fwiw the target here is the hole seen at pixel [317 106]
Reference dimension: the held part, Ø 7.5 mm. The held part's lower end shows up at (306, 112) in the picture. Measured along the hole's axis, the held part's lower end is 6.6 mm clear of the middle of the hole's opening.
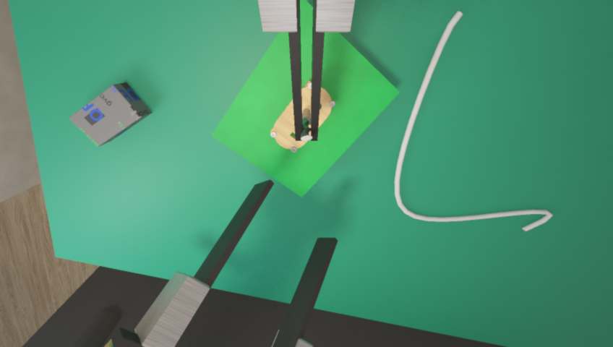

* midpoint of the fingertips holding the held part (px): (306, 130)
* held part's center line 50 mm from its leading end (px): (306, 125)
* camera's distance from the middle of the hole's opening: 24.5 cm
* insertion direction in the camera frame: [-0.01, -0.44, 0.90]
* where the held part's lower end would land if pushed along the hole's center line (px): (306, 110)
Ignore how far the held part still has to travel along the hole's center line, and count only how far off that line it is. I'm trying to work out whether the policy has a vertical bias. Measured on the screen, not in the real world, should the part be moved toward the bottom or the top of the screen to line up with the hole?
Top
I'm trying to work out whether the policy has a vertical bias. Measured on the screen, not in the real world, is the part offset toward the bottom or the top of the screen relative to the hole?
Bottom
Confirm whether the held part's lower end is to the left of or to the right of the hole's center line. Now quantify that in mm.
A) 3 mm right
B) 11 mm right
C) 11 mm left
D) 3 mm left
C
